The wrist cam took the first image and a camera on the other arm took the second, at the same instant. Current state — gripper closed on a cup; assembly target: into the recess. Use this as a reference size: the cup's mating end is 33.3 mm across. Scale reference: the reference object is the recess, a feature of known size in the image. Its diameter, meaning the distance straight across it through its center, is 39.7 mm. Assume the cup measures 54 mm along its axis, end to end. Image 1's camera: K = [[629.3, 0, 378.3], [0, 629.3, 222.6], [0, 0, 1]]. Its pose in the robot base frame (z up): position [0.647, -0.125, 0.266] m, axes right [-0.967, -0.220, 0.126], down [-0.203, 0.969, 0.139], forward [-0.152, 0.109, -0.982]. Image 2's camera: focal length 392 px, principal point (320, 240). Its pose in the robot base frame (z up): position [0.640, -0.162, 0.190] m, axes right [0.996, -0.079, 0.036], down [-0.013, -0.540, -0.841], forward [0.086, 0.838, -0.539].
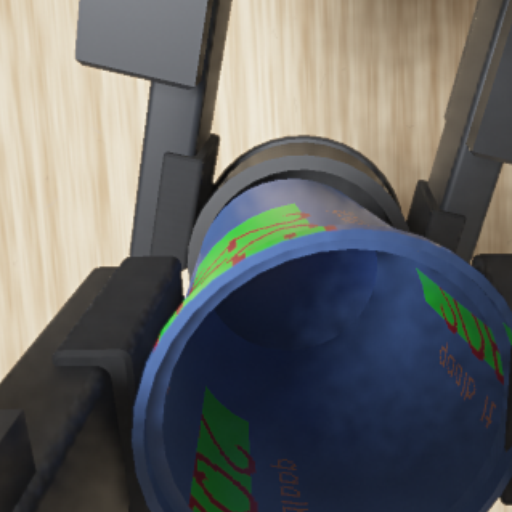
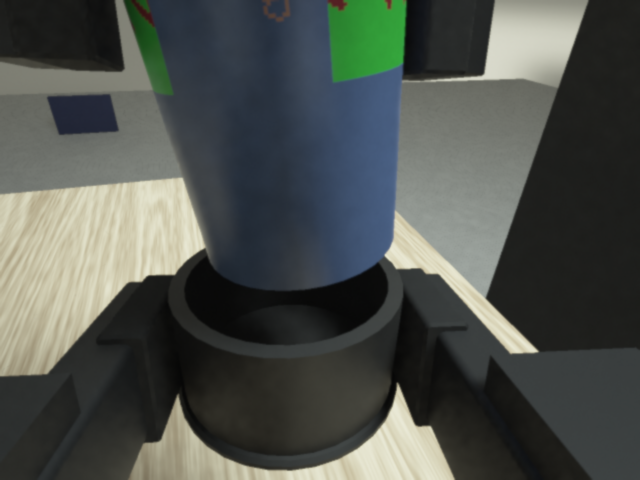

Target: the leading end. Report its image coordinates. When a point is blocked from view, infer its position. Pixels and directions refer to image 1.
(292, 268)
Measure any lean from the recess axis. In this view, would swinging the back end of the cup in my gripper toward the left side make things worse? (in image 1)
No
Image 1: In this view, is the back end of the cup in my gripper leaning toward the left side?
No
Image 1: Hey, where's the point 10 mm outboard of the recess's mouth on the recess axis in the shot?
(303, 283)
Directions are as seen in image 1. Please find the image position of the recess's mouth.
(303, 267)
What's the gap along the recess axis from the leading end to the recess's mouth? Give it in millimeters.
10.5 mm
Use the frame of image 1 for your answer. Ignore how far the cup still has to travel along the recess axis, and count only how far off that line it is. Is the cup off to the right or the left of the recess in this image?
The left
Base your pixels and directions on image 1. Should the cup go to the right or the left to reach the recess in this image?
The right
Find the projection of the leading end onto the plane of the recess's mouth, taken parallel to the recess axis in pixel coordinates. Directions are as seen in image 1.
(293, 252)
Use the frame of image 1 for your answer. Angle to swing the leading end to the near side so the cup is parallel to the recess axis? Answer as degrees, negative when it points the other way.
1
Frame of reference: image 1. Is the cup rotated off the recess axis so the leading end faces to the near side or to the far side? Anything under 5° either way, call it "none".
none
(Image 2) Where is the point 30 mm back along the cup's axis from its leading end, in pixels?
(276, 53)
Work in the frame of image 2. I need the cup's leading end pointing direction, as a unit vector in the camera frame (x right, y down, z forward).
[0.09, 0.87, 0.49]
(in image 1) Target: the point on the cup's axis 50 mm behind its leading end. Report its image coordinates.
(339, 404)
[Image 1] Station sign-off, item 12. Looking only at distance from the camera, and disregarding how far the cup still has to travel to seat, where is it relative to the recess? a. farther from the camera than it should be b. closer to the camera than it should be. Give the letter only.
b
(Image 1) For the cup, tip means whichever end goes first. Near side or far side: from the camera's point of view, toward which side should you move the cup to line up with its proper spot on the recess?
Far side
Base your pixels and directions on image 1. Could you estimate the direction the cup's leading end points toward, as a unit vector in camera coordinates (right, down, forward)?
[-0.23, -0.22, 0.95]
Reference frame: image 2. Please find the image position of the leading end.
(301, 234)
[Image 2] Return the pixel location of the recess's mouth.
(288, 276)
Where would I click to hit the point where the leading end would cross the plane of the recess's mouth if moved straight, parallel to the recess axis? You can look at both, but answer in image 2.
(301, 283)
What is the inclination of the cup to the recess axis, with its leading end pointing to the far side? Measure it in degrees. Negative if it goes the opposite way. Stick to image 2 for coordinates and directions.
2
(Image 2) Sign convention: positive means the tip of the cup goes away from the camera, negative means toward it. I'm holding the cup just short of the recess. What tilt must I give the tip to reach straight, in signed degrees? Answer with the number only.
-2
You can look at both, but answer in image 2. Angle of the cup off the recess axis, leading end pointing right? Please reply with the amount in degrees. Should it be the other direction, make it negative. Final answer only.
7
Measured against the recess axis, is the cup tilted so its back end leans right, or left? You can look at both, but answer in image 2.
Left
